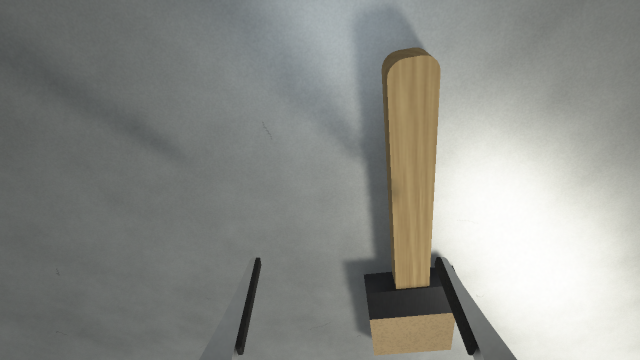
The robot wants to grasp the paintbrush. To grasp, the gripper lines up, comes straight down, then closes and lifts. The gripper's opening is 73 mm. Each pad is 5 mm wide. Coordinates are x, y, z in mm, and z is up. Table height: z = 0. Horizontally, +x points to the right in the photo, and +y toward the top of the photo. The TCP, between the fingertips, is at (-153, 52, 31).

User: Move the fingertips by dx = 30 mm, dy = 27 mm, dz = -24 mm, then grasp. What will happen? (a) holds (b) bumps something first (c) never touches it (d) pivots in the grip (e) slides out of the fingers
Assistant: a

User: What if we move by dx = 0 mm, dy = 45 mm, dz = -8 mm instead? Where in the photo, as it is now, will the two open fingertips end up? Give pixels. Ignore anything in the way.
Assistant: (250, 158) and (455, 156)

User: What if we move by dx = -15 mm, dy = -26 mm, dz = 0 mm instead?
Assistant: (234, 297) and (390, 297)

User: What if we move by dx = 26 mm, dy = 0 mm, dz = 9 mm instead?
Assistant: (323, 279) and (508, 279)

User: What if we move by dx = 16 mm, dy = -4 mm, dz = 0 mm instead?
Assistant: (300, 267) and (471, 266)

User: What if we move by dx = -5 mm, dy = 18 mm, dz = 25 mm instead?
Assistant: (228, 281) and (455, 280)

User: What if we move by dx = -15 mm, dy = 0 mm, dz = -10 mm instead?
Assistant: (231, 242) and (394, 241)

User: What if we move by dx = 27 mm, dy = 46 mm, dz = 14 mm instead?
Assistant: (326, 194) and (572, 193)
